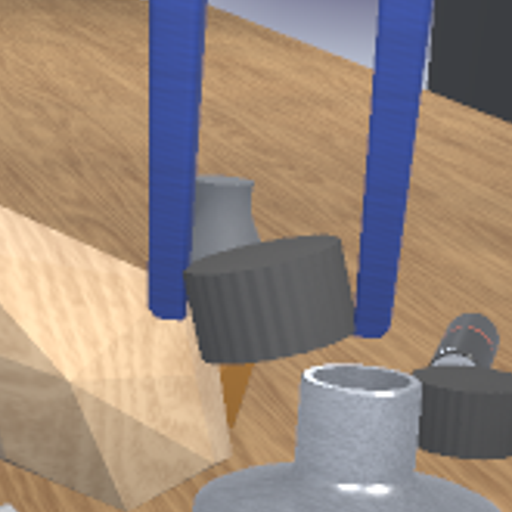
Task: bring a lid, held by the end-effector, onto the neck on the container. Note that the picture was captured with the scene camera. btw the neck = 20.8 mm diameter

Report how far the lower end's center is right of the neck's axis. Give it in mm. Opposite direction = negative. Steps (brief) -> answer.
Lower end at (279, 342), neck at (361, 378)
Gap along the axis ≈ 6.3 mm
Pushed straight on, it lands at (277, 379)
Its miss has a component of 84.1 px left
Scale that way ≈ 5.94 px/mm
Offset = 84.1 / 5.94 = 14.2 mm
So: -14.2
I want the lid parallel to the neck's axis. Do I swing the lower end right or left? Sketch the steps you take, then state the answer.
Lower end at (279, 342)
10 mm back along its center line: (267, 284)
If it were straight, that would be at (284, 283)
The difference has a component of 16.3 px left
At about 6.08 px/mm, that's 16.3 / 6.08 = 2.7 mm
Its rear end leans asin(2.7 / 10) = 16° that way, so its lower end points right
So: left
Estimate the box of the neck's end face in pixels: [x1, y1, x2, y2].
[303, 364, 420, 392]
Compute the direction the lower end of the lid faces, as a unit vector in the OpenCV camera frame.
[0.18, 0.95, 0.27]
